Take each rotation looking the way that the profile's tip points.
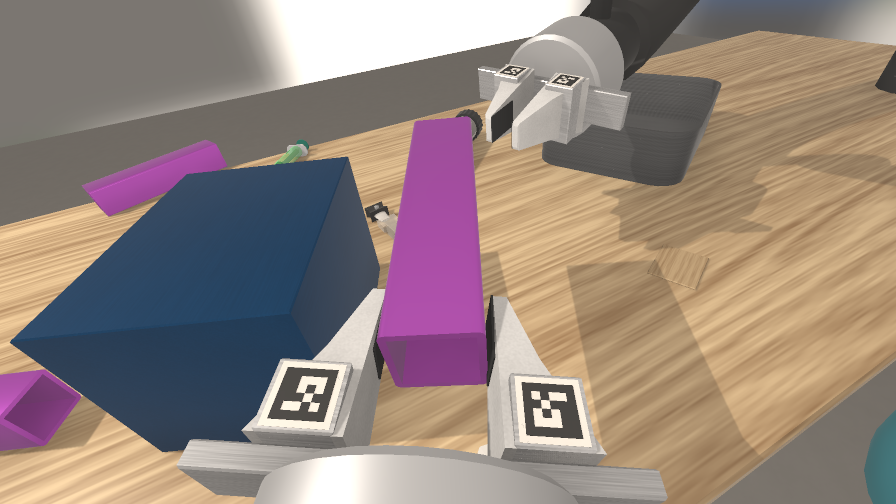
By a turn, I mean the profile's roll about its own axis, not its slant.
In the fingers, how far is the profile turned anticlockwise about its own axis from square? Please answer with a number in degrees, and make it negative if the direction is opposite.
7
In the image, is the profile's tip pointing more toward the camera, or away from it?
away
